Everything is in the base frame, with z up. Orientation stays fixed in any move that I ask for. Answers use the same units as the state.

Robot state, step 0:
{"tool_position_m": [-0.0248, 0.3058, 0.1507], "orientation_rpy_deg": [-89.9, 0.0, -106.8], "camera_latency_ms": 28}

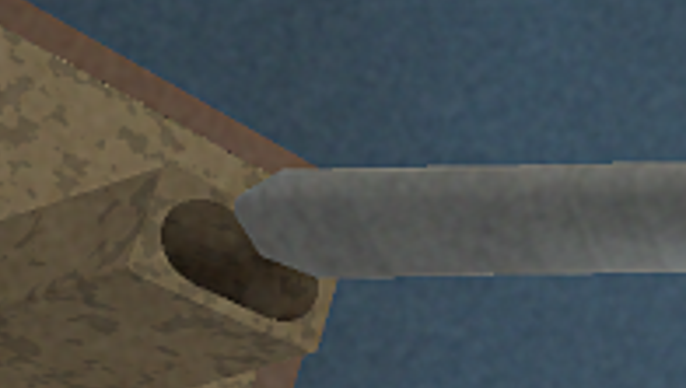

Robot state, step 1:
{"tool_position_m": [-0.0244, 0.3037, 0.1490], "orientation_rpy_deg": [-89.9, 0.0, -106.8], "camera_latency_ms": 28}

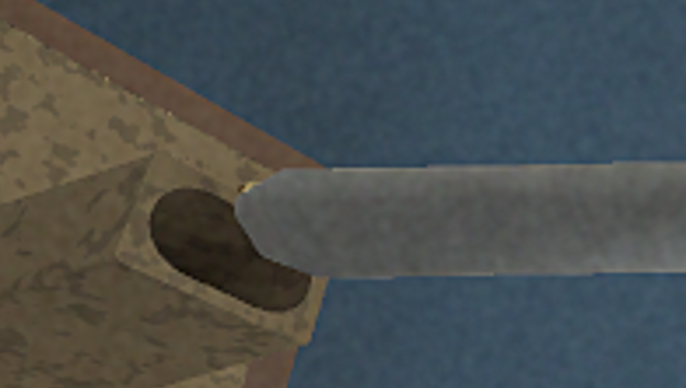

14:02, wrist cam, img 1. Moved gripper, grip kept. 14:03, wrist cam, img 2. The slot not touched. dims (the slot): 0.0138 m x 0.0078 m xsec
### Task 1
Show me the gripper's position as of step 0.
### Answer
[-0.0248, 0.3058, 0.1507]
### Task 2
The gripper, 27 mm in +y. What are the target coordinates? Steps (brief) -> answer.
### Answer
Now at [-0.0244, 0.3037, 0.1490]
Move by [0.0000, 0.0270, 0.0000]
x: -0.0244 + 0.0000 = -0.0244
y: 0.3037 + 0.0270 = 0.3307
z: 0.1490 + 0.0000 = 0.1490
Final answer: [-0.0244, 0.3307, 0.1490]
